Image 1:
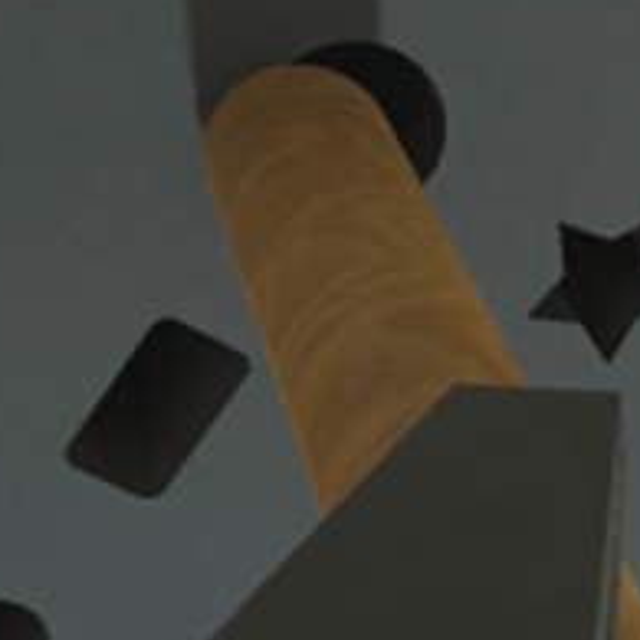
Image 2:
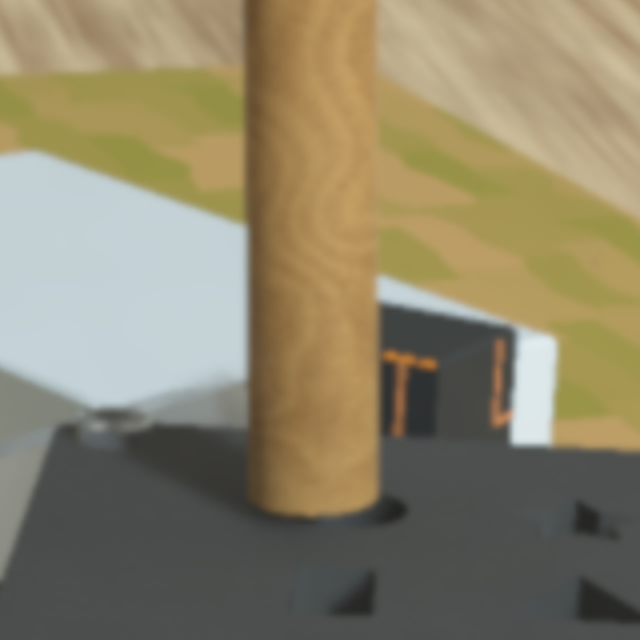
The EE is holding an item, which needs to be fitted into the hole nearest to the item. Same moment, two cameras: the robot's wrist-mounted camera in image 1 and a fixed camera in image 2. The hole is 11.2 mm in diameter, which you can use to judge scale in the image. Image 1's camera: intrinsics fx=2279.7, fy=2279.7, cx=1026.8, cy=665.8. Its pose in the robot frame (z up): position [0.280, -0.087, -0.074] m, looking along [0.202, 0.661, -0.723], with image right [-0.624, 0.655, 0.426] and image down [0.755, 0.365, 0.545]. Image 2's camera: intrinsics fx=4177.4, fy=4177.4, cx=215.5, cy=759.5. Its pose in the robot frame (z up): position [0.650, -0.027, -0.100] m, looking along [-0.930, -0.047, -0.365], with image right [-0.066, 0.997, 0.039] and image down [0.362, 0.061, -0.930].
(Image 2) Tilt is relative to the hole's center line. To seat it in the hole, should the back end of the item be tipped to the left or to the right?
right
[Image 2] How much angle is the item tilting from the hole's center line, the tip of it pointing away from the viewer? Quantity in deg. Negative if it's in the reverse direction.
-1
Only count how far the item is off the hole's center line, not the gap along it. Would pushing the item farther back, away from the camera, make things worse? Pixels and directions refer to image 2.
No
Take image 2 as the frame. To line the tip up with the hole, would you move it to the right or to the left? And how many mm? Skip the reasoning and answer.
Right, 2.6 mm
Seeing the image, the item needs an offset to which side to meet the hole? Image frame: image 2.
The right
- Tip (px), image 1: (299, 155)
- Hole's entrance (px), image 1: (355, 129)
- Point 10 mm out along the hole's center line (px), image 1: (392, 194)
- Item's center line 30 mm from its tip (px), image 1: (391, 363)
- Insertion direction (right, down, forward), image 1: [-0.43, -0.54, 0.72]
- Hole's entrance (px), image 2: (343, 507)
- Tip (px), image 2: (312, 495)
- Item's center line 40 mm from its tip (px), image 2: (310, 25)
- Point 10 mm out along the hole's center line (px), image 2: (349, 394)
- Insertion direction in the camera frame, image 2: [-0.04, 0.93, 0.36]
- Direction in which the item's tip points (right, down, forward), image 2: [0.01, 0.94, 0.35]
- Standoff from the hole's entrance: 1.8 mm
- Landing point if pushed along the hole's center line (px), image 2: (312, 515)
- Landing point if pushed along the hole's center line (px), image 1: (294, 143)
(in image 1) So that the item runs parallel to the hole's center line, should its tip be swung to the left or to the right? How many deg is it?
Left, 1 degree
